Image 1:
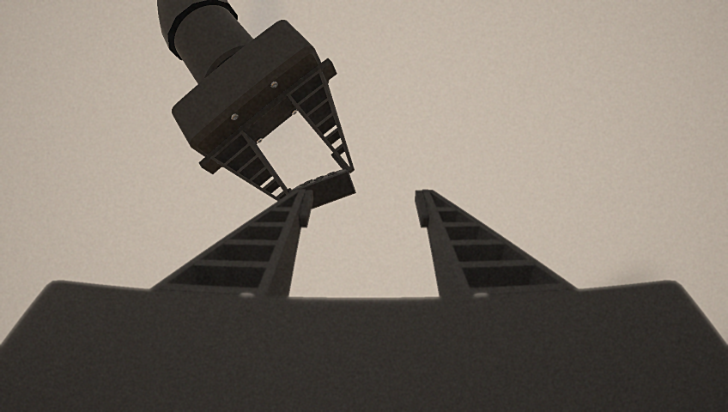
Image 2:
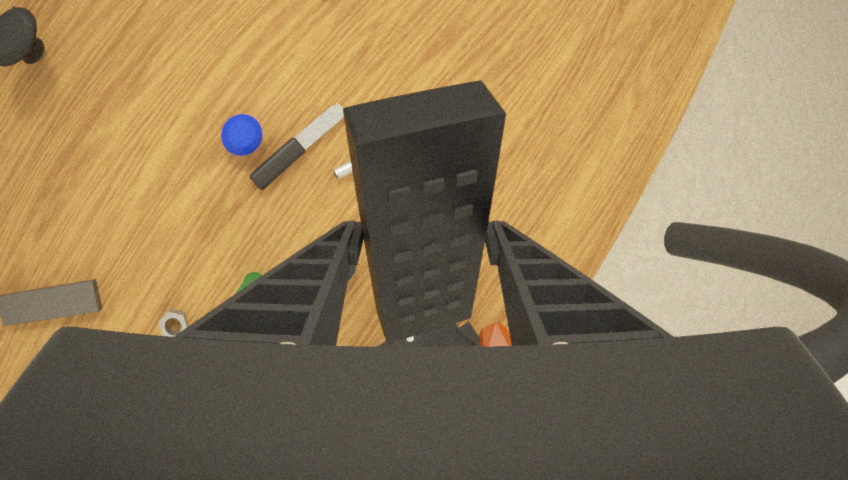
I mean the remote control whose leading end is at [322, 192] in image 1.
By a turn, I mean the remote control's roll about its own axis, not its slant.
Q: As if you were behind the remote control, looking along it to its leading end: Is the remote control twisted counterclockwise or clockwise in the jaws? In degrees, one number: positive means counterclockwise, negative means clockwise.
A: 19
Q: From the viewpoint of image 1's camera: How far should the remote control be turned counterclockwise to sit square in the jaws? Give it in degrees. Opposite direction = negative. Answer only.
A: 19
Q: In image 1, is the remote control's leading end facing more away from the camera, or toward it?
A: toward
